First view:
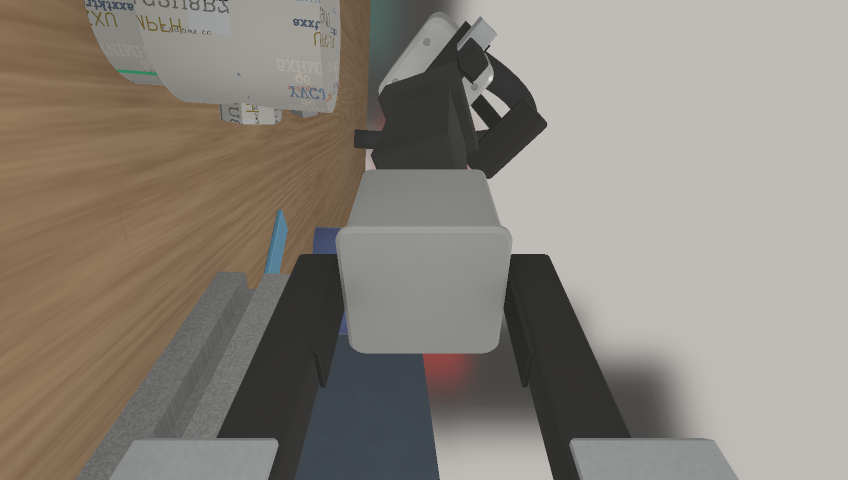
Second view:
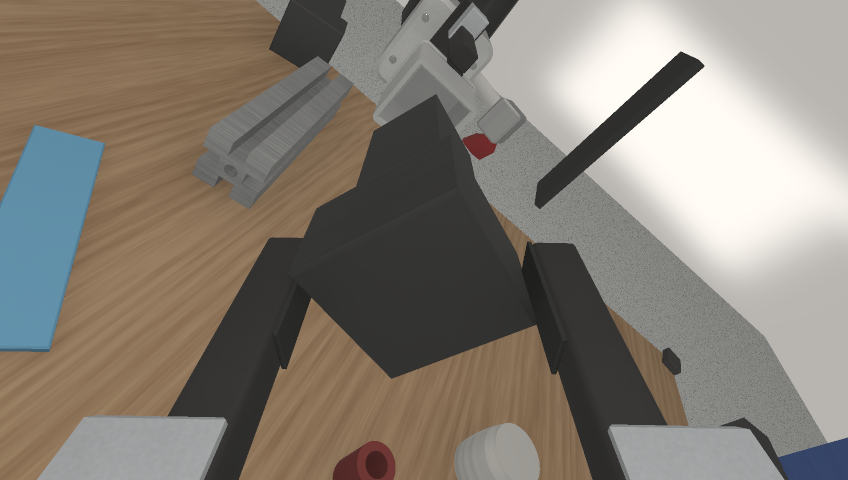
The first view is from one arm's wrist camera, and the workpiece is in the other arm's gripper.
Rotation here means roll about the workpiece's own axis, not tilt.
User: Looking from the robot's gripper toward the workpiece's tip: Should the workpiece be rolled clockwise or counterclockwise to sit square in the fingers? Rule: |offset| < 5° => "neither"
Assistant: clockwise
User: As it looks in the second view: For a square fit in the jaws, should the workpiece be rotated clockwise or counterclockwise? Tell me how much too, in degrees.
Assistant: 31° clockwise
